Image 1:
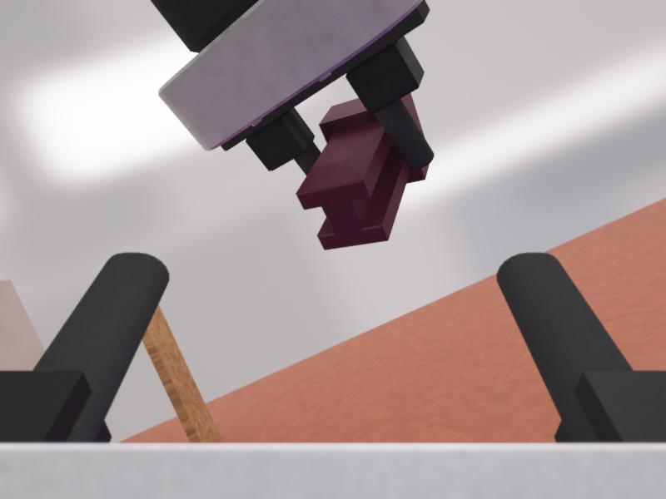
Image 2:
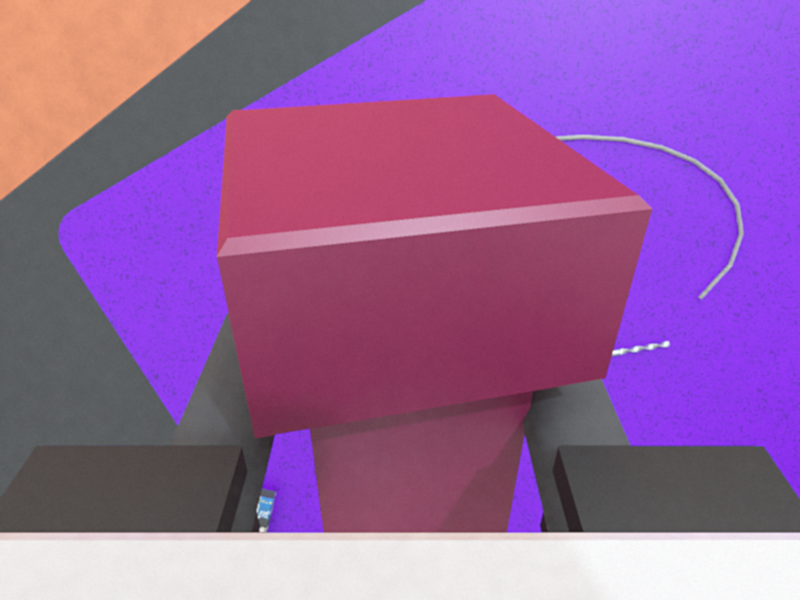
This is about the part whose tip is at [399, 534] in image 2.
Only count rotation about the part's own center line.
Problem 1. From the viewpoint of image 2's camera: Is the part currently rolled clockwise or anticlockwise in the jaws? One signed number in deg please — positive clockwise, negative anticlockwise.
-13

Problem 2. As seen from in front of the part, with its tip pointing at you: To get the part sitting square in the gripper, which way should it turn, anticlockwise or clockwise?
Anticlockwise

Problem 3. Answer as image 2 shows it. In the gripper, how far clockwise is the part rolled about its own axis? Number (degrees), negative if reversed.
-13
